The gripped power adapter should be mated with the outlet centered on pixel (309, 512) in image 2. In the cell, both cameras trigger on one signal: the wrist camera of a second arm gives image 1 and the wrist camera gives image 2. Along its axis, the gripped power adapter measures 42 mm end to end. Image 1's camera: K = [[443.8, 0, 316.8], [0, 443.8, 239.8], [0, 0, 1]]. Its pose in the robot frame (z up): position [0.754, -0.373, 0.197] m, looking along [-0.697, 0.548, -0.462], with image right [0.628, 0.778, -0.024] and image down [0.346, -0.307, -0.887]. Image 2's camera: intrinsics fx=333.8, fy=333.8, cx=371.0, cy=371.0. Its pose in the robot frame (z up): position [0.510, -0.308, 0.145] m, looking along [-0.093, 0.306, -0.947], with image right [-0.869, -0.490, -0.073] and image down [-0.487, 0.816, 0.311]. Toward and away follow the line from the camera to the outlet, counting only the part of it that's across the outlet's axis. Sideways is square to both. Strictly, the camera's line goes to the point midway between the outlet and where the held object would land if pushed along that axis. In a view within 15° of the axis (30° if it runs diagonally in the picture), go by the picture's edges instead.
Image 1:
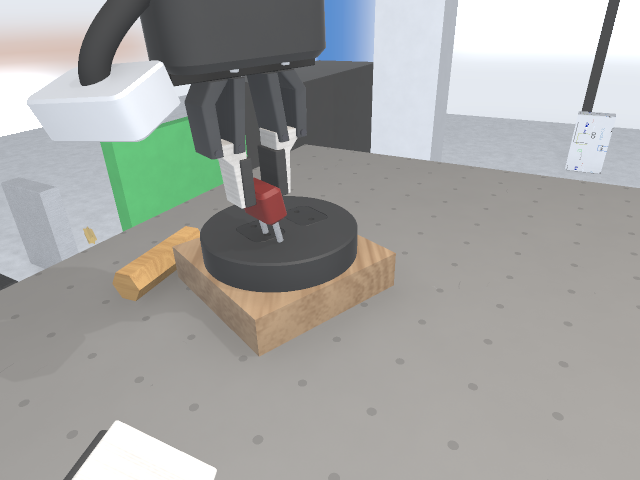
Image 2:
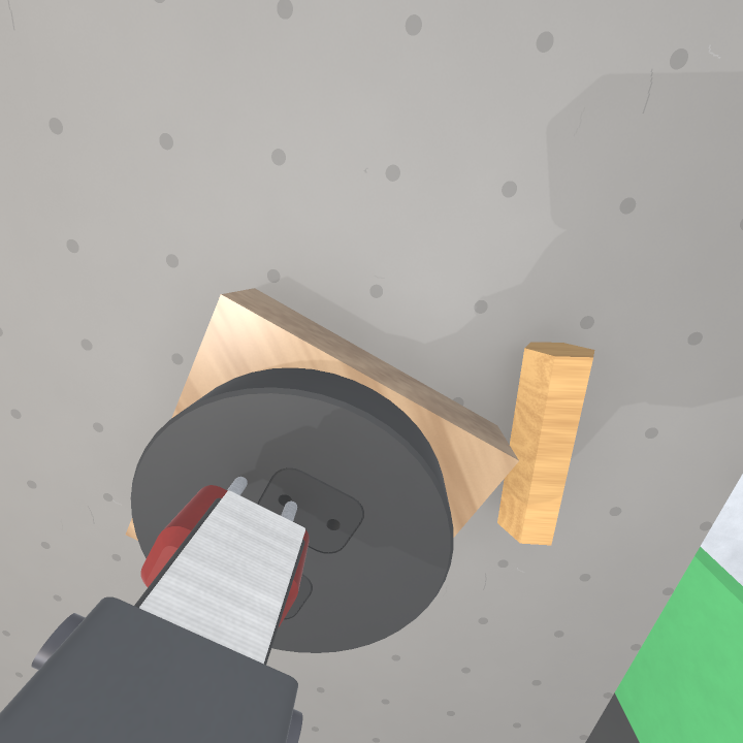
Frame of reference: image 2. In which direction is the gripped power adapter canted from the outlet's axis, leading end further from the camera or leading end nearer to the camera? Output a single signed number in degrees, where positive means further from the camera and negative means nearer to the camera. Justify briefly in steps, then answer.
If it were straight, the gripped power adapter would be seen about 43° from end-on
It's seen about 31° from end-on
Its back end leans 43 - 31 = 12° nearer to the camera, so its leading end points further from the camera
=> 12
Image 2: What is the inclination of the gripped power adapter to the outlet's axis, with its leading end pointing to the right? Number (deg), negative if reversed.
-2
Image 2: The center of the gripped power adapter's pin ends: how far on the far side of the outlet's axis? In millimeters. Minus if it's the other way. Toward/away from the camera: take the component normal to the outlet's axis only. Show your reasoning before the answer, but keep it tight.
Image 2: leading end at [266, 494], outlet at [309, 512]
Image 1: leading end at [273, 236], outlet at [260, 230]
Let g be the gap along the axis, d the offset away from image 2's camera, and s the offset to the right in image 2
s ≈ -16.1 mm
In image 2 it looks -1.3 mm out along the axis: 0.69 g + 0.73 d + 0.07 s = -1.3
In image 1 it looks 8.6 mm across the axis (right is positive): 0.82 d - 0.58 s = 8.6
Solving: g = 0.7 mm, d = -0.9 mm
=> -0.9
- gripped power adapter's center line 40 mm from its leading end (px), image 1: [258, 188]
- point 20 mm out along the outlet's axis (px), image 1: [258, 205]
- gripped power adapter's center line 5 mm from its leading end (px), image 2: [262, 501]
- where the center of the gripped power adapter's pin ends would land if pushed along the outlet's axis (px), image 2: [267, 492]
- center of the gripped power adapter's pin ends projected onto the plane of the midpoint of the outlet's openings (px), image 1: [273, 237]
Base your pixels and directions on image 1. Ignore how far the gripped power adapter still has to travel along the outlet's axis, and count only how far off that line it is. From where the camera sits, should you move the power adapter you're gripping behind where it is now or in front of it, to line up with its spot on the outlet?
Behind
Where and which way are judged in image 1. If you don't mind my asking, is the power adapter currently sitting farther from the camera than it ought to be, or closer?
closer
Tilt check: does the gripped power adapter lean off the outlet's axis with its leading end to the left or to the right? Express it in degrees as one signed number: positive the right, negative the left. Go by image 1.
11
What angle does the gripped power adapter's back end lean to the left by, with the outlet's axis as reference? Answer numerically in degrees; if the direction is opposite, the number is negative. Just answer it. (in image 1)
11
